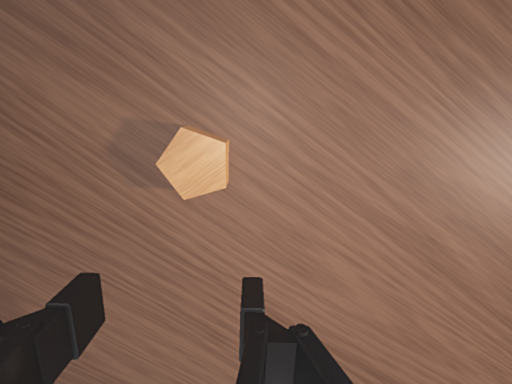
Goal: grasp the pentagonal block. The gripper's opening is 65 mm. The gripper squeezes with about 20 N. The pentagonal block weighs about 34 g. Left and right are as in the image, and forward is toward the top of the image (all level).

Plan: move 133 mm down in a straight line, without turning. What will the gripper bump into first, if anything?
The table
